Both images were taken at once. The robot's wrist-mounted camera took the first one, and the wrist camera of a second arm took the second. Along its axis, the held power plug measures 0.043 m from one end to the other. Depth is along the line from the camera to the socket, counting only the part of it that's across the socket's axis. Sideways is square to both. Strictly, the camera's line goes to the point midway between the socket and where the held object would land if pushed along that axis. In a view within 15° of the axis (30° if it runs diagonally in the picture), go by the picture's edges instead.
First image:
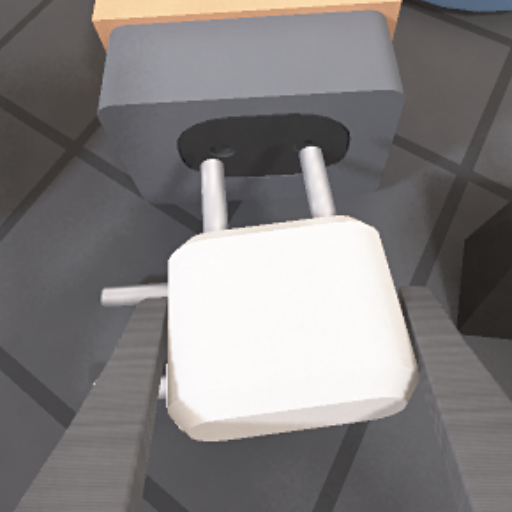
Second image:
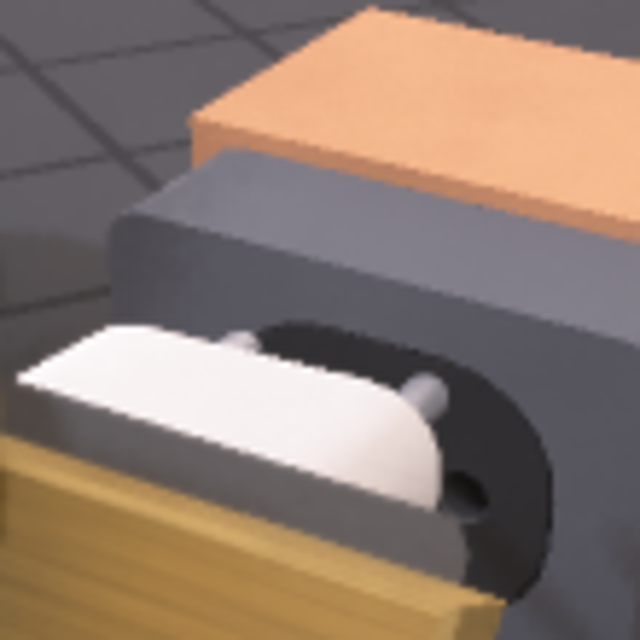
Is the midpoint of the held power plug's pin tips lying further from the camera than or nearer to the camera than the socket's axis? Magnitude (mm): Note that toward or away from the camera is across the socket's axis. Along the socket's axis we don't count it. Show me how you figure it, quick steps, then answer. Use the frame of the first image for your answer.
The first image: tip at (260, 157), socket at (263, 149)
The second image: tip at (335, 372), socket at (379, 472)
Let g be the gap along the axis, d the offset away from the first image's camera, and s the offset to the right in the first image
s ≈ -0.7 mm
In the first image it looks 1.6 mm out along the axis: 0.9 g + 0.44 d = 1.6
In the second image it looks -9.6 mm across the axis (right is positive): 0.53 d + 0.85 s = -9.6
Solving: g = 10.1 mm, d = -17.0 mm
So: 17.0 mm nearer

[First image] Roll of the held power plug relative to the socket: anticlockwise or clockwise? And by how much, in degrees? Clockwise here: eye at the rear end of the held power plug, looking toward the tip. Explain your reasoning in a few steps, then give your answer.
Across its tip, its midline runs from (201, 165) to (320, 149)
Matched to the socket, that would run from (201, 165) to (320, 149)
So it's rolled about 0°
So: 0°

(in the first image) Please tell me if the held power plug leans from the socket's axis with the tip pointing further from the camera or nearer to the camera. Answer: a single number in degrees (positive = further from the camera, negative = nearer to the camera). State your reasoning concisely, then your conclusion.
If it were straight, the held power plug would be seen about 65° from end-on
It's seen about 55° from end-on
Its rear end leans 65 - 55 = 10° nearer to the camera, so its tip points further from the camera
So: +10

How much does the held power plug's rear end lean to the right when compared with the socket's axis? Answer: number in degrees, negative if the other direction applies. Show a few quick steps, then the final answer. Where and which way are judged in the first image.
Tip at (260, 157)
30 mm back along its center line: (283, 320)
If it were straight, that would be at (268, 331)
The difference has a component of 15.4 px to the right
At about 6.42 px/mm, that's 15.4 / 6.42 = 2.4 mm
Its rear end leans asin(2.4 / 30) = 5° that way, so its tip points to the left
So: +5

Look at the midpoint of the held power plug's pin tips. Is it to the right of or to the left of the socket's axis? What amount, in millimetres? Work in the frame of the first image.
0.7 mm left

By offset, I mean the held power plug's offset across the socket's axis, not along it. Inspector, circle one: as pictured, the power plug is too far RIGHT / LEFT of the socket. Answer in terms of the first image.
Left

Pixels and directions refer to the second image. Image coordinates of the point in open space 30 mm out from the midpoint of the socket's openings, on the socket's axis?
(231, 627)

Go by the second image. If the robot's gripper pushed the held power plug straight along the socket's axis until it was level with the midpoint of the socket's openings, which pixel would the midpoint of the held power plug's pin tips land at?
(383, 329)

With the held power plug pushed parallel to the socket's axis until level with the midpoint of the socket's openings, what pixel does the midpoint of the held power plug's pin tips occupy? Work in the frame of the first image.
(258, 111)
